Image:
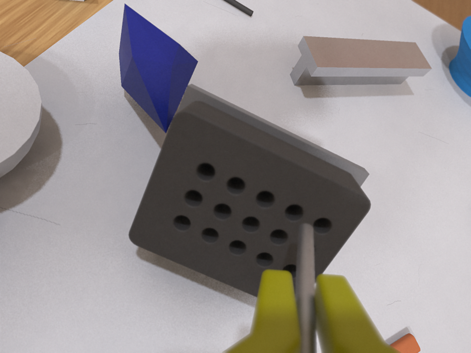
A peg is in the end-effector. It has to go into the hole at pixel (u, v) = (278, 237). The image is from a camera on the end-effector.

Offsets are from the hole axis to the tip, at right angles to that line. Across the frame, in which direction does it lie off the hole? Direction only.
right

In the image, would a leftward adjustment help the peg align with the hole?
Yes

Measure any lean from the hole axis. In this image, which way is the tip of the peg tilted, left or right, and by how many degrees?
Right, 8 degrees

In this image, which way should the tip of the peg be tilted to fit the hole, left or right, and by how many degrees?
Left, 8 degrees

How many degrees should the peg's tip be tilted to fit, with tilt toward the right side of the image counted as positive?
-8°

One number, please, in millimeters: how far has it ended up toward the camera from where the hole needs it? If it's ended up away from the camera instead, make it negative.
+6.6 mm

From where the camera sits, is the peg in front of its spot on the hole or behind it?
in front

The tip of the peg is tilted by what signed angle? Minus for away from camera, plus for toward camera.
+5°

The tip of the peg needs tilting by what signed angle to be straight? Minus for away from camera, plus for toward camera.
-5°
